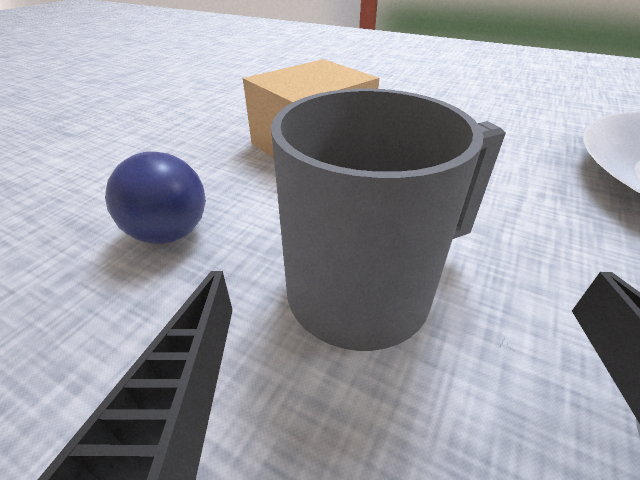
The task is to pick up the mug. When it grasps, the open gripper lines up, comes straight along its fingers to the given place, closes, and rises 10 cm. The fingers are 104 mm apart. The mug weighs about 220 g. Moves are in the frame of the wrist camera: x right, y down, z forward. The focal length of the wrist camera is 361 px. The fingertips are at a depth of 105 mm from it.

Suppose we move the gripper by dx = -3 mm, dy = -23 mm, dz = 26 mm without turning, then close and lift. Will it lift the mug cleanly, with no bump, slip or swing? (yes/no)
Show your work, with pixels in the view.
Open fingertips: (237, 219) and (524, 219)
Their height above the table: 68 mm
Way in: clear.
The fingers overlap it by 11 mm from their tips.
They meet a corner or a slope.
That's too steep for friction to hold.
Answer: no
